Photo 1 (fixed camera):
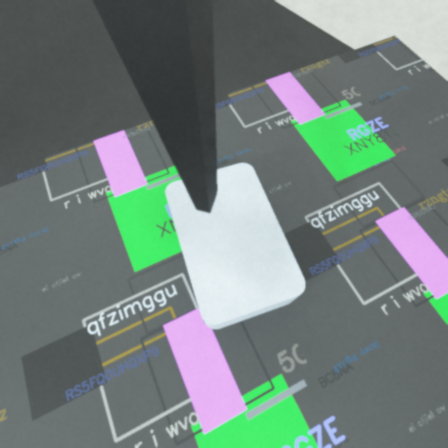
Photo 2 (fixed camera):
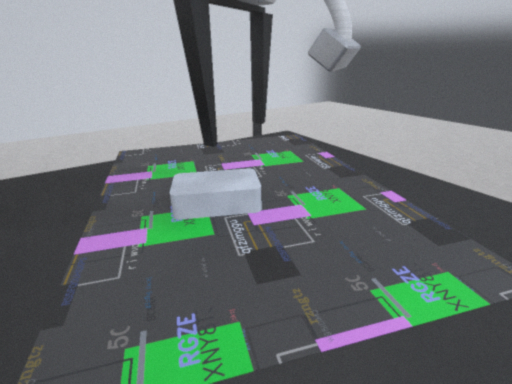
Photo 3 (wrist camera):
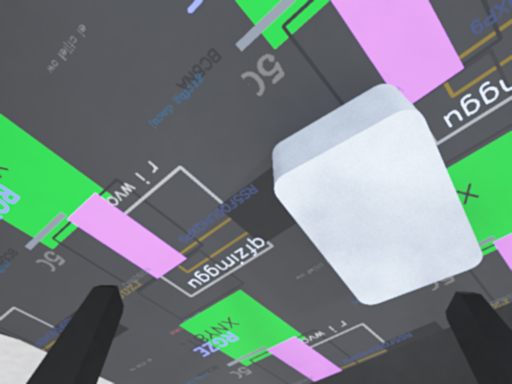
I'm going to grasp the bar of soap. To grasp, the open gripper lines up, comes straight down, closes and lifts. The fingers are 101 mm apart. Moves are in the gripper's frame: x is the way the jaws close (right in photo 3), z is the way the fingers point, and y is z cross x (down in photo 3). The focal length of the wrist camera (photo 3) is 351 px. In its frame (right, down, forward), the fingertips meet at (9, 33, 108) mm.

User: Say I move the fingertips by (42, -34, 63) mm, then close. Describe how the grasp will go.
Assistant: It slips out as the fingers close.

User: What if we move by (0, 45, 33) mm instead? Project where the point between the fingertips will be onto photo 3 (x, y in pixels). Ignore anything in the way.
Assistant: (274, 302)

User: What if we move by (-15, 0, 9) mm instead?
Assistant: (237, 274)

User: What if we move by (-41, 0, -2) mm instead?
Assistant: (148, 302)

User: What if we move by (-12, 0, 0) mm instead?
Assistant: (247, 298)

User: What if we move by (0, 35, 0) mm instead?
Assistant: (279, 360)

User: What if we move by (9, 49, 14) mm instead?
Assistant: (297, 345)
